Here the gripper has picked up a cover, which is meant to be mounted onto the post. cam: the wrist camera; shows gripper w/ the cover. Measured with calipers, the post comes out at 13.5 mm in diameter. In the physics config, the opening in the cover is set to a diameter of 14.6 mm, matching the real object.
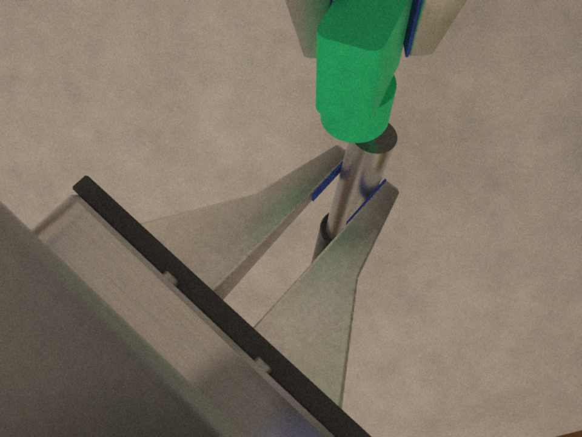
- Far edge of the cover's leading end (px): [362, 92]
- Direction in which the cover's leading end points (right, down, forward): [0.04, 0.48, 0.87]
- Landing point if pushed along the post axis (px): [350, 131]
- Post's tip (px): [374, 134]
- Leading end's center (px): [354, 116]
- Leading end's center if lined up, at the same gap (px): [379, 120]
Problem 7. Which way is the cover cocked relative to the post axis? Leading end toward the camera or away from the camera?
Away
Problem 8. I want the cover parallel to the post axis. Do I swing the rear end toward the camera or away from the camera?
Away
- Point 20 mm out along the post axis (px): [391, 83]
